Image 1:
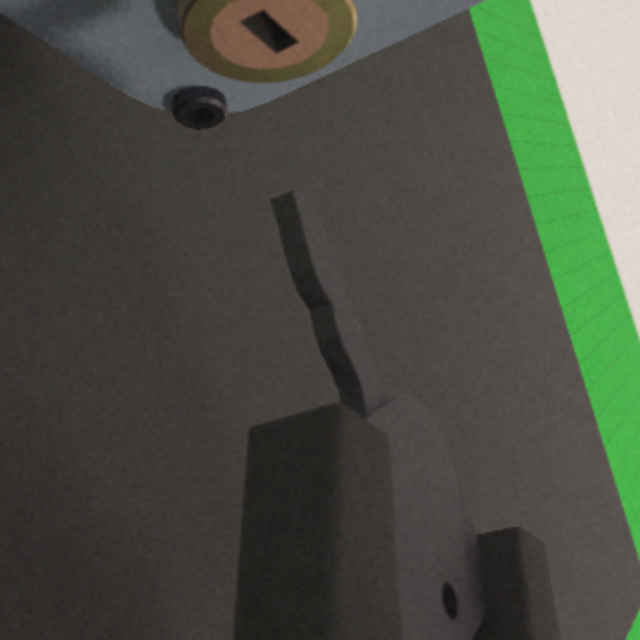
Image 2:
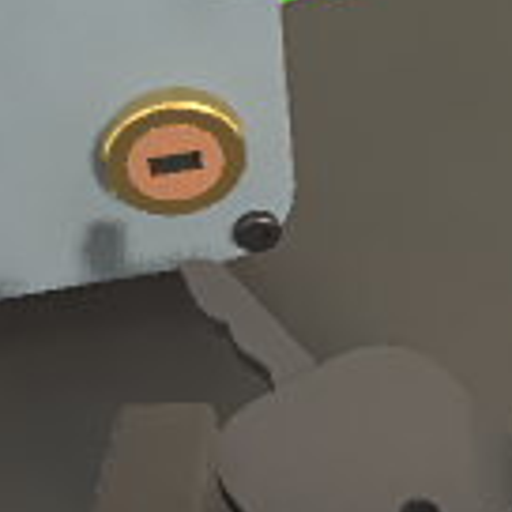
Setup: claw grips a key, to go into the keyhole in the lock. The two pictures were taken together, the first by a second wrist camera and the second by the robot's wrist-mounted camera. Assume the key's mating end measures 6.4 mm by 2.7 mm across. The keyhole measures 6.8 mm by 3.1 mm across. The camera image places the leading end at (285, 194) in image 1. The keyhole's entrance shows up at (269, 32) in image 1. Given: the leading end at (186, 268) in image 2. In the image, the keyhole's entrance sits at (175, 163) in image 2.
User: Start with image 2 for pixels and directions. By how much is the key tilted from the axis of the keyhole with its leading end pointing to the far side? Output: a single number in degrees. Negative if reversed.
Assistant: 2
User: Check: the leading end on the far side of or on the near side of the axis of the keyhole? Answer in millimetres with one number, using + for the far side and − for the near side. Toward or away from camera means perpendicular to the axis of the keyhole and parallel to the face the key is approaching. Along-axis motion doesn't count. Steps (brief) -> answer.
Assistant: Image 2: leading end at (186, 268), keyhole at (175, 163)
Image 1: leading end at (285, 194), keyhole at (269, 32)
Let g be the gap along the axis, d the offset away from image 2's camera, and s the offset to the right in image 2
s ≈ 0.0 mm
In image 2 it looks 12.3 mm out along the axis: 0.62 g + 0.78 d = 12.3
In image 1 it looks -0.5 mm across the axis (right is positive): -0.89 d + 0.45 s = -0.5
Solving: g = 19.1 mm, d = 0.6 mm
Final answer: 0.6
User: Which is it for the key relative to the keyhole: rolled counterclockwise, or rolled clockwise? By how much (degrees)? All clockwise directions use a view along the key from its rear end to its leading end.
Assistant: Clockwise, 1 degree
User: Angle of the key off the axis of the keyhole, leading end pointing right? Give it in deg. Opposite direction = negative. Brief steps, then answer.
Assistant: Leading end at (186, 268)
30 mm back along its center line: (332, 430)
If it were straight, that would be at (209, 474)
The difference has a component of 128.7 px right
At about 9.86 px/mm, that's 128.7 / 9.86 = 13.1 mm
Its rear end leans asin(13.1 / 30) = 26° that way, so its leading end points left
Final answer: -26
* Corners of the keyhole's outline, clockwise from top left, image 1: (238, 21), (263, 8), (299, 42), (276, 53)
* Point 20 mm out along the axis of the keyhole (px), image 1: (291, 200)
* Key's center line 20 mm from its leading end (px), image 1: (353, 382)
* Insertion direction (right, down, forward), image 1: [-0.14, -0.94, 0.30]
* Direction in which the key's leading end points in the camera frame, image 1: [-0.34, -0.94, -0.10]
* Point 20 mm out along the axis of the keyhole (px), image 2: (185, 270)
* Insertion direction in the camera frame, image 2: [-0.17, -0.81, 0.56]
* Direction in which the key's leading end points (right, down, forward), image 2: [-0.59, -0.66, 0.47]
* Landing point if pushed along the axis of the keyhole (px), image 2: (176, 166)
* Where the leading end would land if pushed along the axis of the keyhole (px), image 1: (265, 34)
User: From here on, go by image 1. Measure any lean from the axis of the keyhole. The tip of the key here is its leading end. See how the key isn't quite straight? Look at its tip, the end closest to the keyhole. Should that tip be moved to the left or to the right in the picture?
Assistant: Right
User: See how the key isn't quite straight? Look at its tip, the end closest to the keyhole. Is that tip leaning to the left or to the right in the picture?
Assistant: Left
